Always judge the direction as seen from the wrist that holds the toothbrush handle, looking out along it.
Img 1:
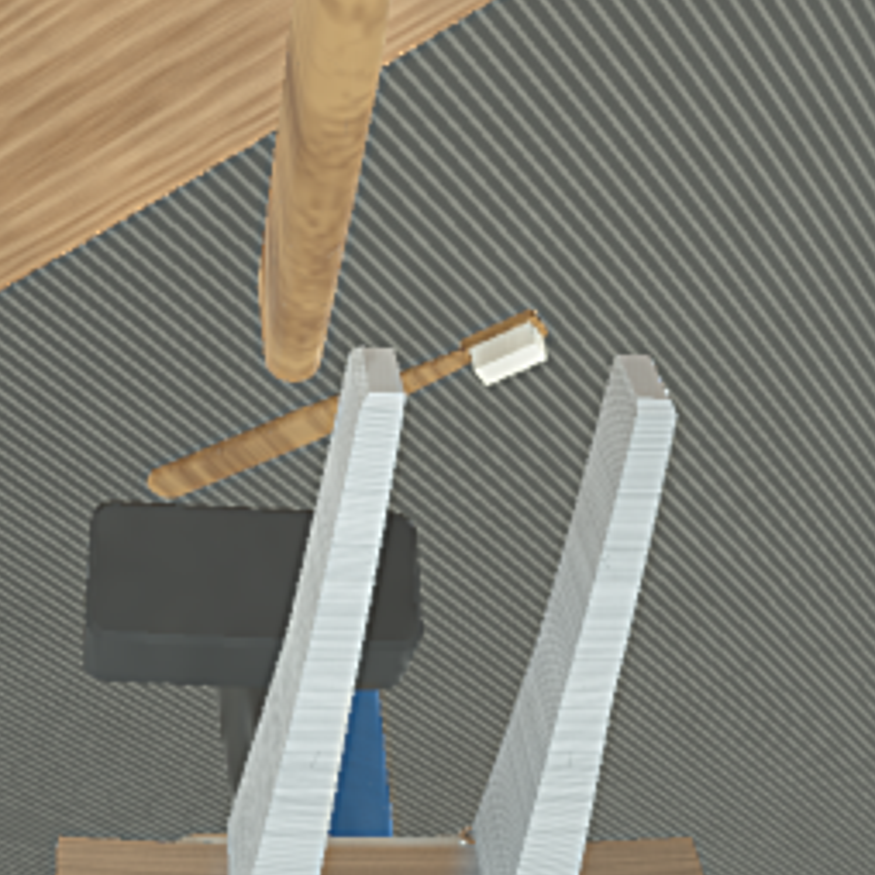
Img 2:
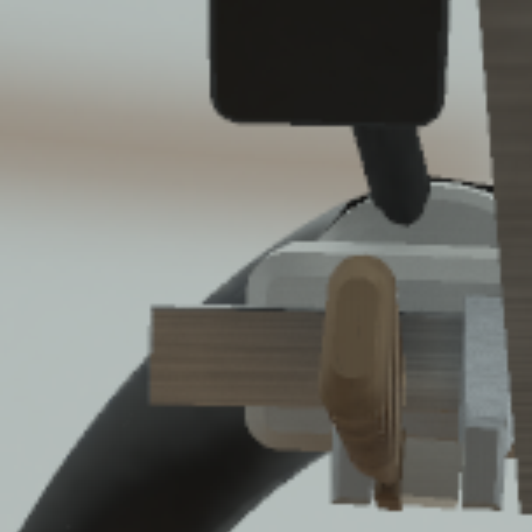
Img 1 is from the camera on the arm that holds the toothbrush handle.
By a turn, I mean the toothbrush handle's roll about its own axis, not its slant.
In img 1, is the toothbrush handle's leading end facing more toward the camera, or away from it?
away
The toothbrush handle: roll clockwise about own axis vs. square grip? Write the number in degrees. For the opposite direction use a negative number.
-3
